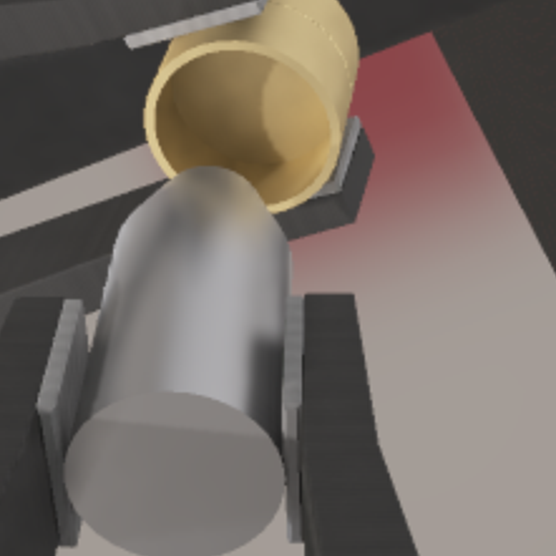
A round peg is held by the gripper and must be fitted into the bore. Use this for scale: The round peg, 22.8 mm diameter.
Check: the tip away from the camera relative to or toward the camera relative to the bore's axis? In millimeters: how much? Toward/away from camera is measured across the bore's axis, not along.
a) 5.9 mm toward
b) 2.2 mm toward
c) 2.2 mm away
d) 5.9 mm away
d

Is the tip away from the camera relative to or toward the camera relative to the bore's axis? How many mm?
away, 5.9 mm

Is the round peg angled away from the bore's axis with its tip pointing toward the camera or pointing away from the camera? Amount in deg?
away, 6°

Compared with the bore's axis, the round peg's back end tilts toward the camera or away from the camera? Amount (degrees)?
toward, 6°

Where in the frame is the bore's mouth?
(242, 131)

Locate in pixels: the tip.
(210, 213)

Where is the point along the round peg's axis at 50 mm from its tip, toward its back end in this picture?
(180, 441)

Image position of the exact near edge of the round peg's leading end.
(224, 168)

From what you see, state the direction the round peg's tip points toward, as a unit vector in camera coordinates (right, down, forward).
[-0.04, -0.58, 0.82]

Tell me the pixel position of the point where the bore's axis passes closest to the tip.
(226, 180)

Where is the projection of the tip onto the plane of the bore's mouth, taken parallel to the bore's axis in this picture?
(226, 163)
